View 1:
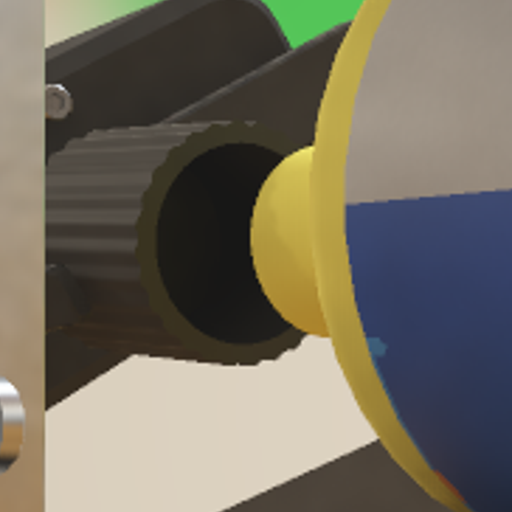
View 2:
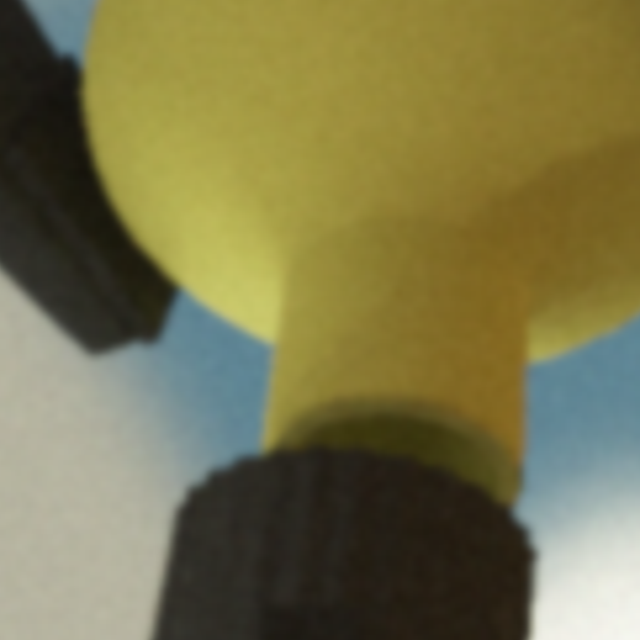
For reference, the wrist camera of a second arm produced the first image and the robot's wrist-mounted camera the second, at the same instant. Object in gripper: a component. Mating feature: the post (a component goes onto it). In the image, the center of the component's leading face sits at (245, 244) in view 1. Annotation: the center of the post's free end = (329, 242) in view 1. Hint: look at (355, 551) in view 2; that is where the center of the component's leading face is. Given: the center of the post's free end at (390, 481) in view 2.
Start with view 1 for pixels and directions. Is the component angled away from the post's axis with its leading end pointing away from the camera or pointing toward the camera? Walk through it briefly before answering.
Leading end at (245, 244)
20 mm back along its center line: (148, 241)
If it were straight, that would be at (145, 251)
The difference has a component of 4.1 px away from the camera
At about 7.61 px/mm, that's 4.1 / 7.61 = 0.5 mm
Its tail end leans asin(0.5 / 20) = 1° that way, so its leading end points toward the camera
Answer: Toward
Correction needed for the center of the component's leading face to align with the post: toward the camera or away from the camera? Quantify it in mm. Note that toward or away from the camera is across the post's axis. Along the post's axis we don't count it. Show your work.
View 1: leading end at (245, 244), post at (329, 242)
View 2: leading end at (355, 551), post at (390, 481)
Let g be the gap along the axis, d the offset away from view 1's camera, and s the offset downward in view 1
s ≈ -0.4 mm
In view 1 it looks 8.9 mm out along the axis: 0.61 g - 0.79 d = 8.9
In view 2 it looks 5.2 mm out along the axis: 0.81 g + 0.54 d - 0.25 s = 5.2
Solving: g = 9.1 mm, d = -4.2 mm
Answer: Away, 4.2 mm
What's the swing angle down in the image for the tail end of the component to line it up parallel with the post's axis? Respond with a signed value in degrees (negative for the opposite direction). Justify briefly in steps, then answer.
Leading end at (245, 244)
20 mm back along its center line: (148, 241)
If it were straight, that would be at (145, 251)
The difference has a component of 9.3 px up in the image
At about 8.67 px/mm, that's 9.3 / 8.67 = 1.1 mm
Its tail end leans asin(1.1 / 20) = 3° that way, so its leading end points down in the image
Answer: 3
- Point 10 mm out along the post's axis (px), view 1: (273, 246)
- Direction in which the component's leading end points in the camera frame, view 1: [0.72, 0.08, -0.69]
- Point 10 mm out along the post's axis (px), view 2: (382, 591)
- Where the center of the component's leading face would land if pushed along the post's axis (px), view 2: (364, 450)
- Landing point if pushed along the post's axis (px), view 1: (296, 240)
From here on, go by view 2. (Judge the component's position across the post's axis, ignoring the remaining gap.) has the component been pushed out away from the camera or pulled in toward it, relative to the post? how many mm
pulled in toward the camera, 3.7 mm
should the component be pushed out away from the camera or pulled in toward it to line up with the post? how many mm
pushed out away from the camera, 3.7 mm
